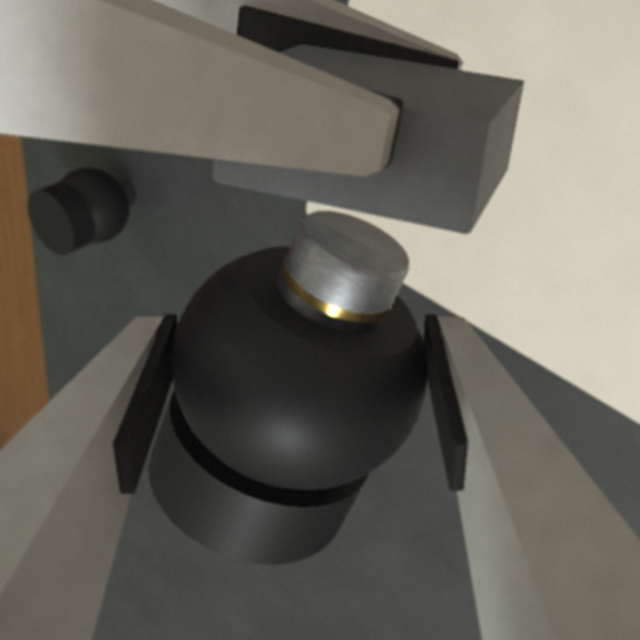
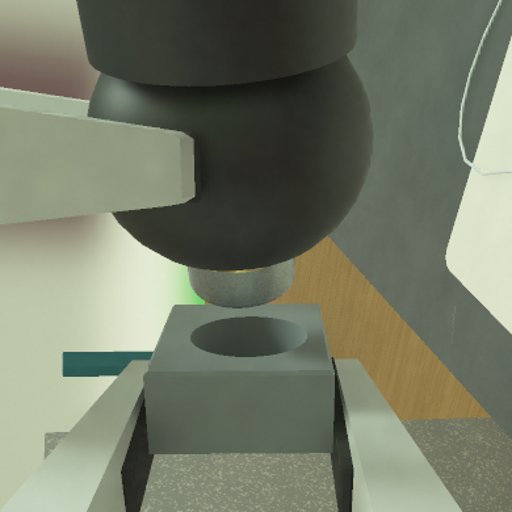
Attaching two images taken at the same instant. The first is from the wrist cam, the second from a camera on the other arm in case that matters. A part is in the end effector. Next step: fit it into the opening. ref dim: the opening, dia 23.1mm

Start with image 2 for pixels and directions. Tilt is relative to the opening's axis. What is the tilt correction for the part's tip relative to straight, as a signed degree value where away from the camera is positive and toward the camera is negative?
-17°
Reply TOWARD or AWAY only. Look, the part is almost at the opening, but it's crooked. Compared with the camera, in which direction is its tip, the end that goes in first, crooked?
AWAY
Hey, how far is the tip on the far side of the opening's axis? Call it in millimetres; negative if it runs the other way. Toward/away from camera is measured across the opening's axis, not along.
-0.1
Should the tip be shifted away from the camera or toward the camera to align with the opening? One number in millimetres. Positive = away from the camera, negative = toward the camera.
0.1
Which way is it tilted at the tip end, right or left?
right
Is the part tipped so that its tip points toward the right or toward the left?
Its tip points toward the right.
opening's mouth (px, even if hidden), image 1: (366, 174)
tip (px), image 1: (357, 240)
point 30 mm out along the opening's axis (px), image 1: (350, 333)
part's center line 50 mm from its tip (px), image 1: (263, 451)
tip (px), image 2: (242, 279)
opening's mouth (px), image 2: (248, 335)
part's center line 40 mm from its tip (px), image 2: (224, 64)
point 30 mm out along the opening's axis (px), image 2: (245, 181)
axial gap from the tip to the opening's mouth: 11.4 mm
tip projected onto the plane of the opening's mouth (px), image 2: (244, 335)
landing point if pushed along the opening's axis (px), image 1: (363, 176)
